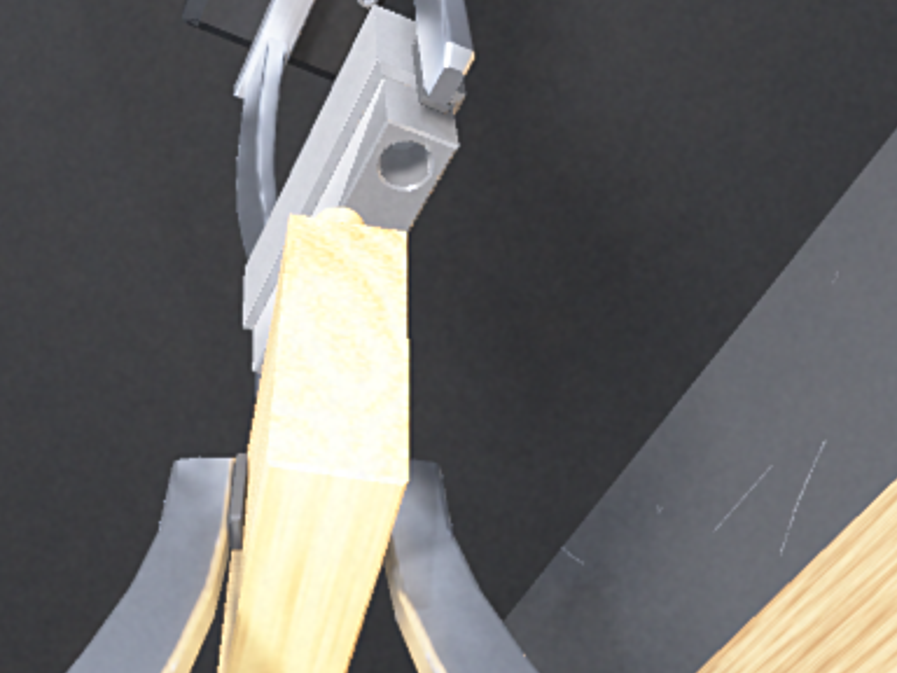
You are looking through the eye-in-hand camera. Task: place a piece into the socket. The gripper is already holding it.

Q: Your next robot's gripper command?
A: Tilt the piece's back end 3° right, pivoting on its leading end. Twist it 14° clockwise, as seen from its back end. Shift the piece 0.0051 m right and 0.0061 m farther from the camera. Then guide it straight in.
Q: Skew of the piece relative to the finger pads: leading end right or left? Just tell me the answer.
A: right
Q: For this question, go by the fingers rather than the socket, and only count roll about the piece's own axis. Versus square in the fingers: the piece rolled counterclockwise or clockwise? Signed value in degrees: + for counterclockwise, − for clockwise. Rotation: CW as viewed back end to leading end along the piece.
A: -9
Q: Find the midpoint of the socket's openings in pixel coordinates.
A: [347, 269]
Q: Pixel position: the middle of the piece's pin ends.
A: [313, 345]
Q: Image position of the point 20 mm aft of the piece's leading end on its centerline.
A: [306, 454]
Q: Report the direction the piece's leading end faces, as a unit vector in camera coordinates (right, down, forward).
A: [0.06, -0.74, 0.67]
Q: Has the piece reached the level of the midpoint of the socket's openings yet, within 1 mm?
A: no
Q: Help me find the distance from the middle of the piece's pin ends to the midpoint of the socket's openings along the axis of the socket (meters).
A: 0.0240
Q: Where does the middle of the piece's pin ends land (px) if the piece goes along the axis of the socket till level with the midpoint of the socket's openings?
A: [311, 236]
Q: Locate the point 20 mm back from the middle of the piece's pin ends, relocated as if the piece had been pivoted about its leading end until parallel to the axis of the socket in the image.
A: [314, 453]
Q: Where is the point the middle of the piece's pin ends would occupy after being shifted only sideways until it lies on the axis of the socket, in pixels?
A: [352, 378]
